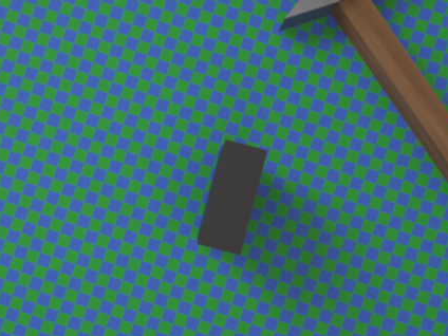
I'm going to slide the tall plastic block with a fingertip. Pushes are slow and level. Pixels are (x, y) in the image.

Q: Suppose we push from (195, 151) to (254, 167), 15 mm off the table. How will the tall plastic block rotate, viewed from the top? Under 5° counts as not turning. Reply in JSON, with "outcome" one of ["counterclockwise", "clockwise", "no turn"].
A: {"outcome": "clockwise"}
